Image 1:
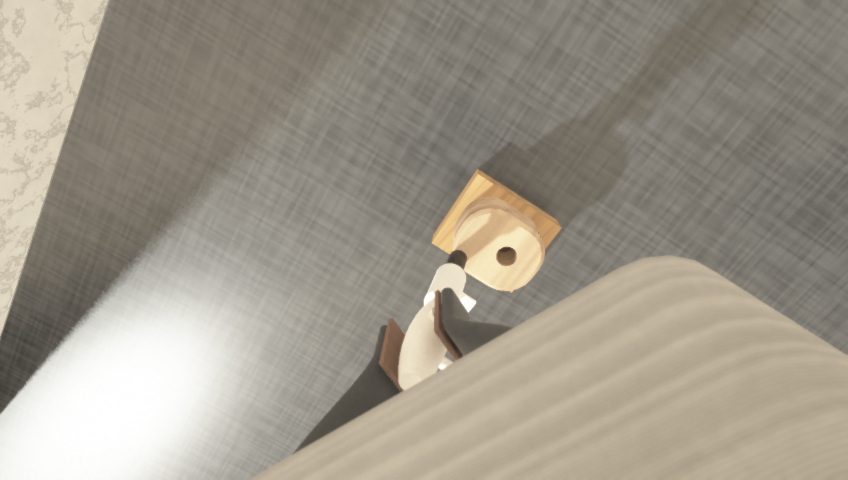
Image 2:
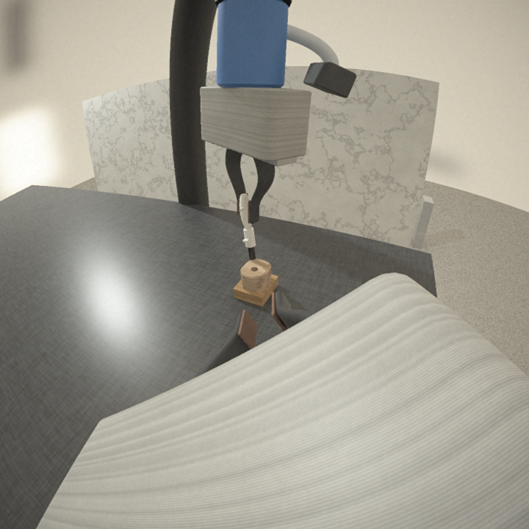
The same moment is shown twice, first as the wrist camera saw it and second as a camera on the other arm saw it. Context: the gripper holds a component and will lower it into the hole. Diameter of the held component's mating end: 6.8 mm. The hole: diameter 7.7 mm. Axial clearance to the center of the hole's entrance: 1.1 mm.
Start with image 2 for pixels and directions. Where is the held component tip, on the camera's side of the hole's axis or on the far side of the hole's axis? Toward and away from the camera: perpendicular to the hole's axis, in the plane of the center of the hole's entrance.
Far side
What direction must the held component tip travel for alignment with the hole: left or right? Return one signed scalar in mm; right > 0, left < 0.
1.7
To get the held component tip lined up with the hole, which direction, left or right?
Right
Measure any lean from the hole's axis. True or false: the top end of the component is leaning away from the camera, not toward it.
True
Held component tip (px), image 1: [458, 257]
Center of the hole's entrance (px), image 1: [506, 256]
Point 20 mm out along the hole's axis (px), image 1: [511, 277]
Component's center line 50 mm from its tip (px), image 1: [429, 333]
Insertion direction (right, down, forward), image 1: [0.08, -0.32, 0.95]
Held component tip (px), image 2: [252, 258]
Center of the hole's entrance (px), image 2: [254, 269]
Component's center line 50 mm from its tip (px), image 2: [246, 214]
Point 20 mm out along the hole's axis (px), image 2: [254, 252]
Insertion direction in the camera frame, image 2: [0.00, 0.82, 0.57]
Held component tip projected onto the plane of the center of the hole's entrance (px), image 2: [252, 259]
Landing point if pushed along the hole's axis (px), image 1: [458, 256]
